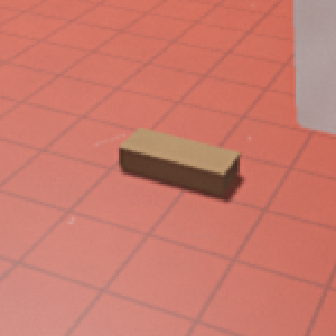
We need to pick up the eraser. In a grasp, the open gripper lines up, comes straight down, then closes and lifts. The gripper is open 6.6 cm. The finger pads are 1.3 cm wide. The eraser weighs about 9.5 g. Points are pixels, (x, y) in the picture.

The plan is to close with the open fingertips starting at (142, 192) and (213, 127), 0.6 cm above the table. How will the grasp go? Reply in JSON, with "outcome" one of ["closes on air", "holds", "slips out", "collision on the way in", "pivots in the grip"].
{"outcome": "holds"}
